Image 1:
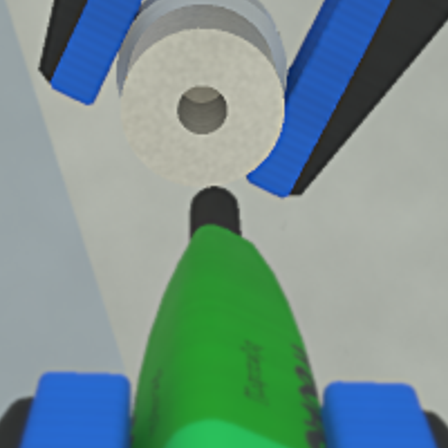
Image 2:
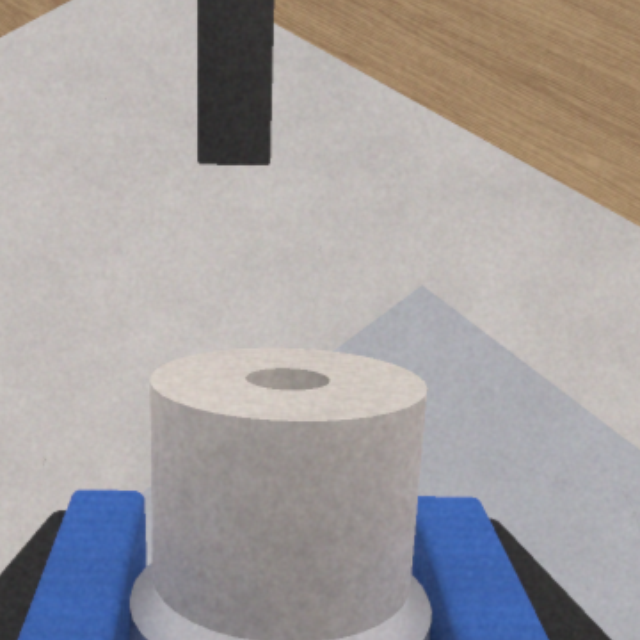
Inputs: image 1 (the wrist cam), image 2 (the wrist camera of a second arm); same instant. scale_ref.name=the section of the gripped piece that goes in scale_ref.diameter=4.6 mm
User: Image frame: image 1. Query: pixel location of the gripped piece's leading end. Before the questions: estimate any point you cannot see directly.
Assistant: (214, 208)

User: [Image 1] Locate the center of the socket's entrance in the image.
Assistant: (202, 110)

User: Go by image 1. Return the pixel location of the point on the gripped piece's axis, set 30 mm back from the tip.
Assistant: (221, 374)

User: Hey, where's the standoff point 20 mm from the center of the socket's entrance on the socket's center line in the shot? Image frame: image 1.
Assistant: (203, 175)

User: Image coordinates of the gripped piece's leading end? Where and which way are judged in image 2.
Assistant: (233, 165)

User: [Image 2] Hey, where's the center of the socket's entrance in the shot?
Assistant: (287, 378)

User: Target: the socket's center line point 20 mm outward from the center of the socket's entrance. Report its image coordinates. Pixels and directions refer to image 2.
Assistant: (300, 29)

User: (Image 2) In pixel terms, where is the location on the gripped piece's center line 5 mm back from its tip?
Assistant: (234, 80)

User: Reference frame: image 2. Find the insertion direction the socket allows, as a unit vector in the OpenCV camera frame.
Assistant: [-0.02, 0.96, 0.28]

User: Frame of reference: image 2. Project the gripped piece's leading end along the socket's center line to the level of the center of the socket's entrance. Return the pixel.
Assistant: (230, 359)

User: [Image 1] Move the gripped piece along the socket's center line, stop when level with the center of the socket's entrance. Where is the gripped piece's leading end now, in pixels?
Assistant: (212, 164)

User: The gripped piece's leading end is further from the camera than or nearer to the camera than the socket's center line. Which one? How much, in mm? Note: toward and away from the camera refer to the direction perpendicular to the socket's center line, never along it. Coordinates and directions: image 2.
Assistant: Further, 4.7 mm

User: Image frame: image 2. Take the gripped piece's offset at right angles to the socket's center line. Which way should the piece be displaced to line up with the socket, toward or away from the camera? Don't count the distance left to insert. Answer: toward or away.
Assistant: toward

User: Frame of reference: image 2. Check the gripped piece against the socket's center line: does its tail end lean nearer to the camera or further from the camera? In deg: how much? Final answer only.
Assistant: Further, 1°

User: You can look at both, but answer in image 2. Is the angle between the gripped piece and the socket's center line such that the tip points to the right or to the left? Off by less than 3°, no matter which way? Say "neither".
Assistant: neither
